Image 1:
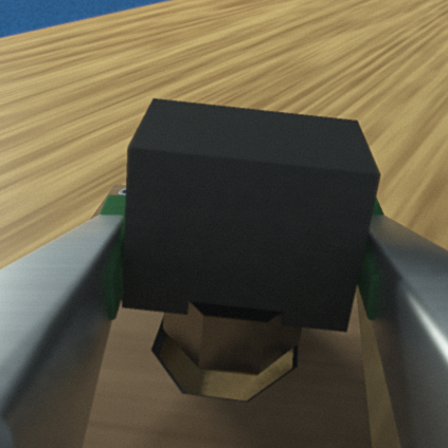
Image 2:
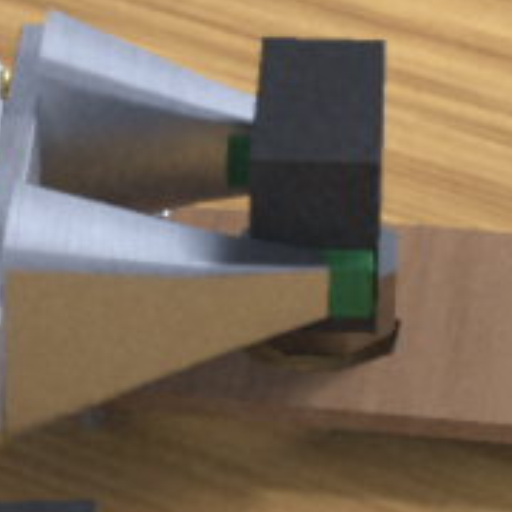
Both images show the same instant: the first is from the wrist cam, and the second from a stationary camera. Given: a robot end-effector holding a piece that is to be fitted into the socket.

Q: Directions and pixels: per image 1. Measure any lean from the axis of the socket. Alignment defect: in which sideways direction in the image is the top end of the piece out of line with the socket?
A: Right

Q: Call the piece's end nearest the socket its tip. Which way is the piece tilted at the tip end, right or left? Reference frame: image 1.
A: Left

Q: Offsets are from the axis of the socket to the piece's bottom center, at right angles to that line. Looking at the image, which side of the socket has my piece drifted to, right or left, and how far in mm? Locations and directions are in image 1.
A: Right, 0.9 mm

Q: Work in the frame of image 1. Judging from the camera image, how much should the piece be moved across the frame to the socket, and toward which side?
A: 0.9 mm toward the left
